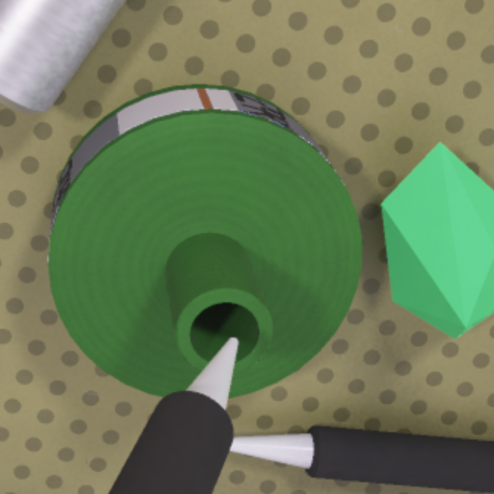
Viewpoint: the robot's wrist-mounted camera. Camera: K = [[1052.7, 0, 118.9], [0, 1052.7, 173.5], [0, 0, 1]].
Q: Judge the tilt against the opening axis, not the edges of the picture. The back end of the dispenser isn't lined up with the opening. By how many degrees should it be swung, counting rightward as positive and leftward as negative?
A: +20°
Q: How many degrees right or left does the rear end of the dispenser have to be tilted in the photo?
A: 20° right.
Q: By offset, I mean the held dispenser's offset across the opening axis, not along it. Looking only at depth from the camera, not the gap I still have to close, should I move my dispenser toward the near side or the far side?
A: Toward the far side.
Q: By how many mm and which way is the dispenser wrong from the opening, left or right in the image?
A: 1.1 mm right
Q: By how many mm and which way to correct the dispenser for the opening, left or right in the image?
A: 1.1 mm left
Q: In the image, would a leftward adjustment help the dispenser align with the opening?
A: Yes
